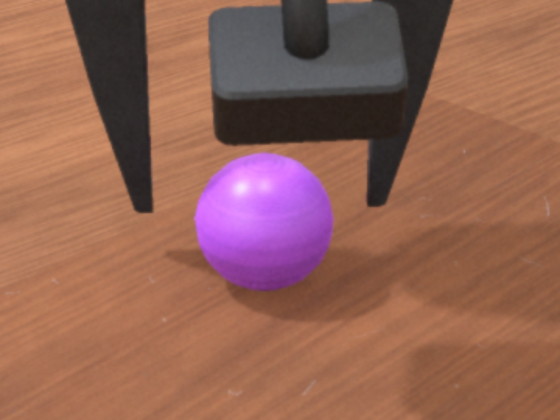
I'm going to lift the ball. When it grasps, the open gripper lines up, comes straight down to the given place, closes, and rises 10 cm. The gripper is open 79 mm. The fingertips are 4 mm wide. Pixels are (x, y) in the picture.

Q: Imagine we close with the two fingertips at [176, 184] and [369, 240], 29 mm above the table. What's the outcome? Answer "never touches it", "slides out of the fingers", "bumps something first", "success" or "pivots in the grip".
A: success
